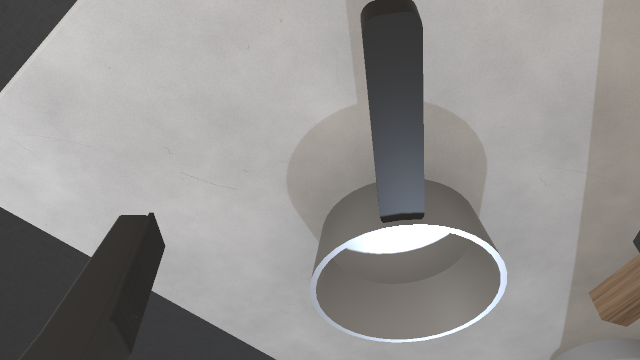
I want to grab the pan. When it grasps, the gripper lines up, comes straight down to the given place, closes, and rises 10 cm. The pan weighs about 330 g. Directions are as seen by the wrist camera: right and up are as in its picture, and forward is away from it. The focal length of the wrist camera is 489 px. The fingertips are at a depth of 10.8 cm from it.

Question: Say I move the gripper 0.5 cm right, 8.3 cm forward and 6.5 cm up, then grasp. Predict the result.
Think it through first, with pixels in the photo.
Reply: Open fingertips: (241, 43) and (514, 38)
Their height above the table: 3.0 cm
Way in: clear.
The fingers overlap it by 0.8 cm from their tips.
Width at the pads: 2.3 cm
Once gripped, the pads press on it about 10° from head-on.
Weight: about 330 g
Center of mass: (400, 244), 13.8 cm horizontally from the middle of where it's gripped
That's more twist than the pads can resist.
Answer: It swings in the fingers, since they grip too far from its center of mass.

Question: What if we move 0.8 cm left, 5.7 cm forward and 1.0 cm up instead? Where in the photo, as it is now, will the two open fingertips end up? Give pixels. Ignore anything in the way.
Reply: (191, 182) and (507, 178)
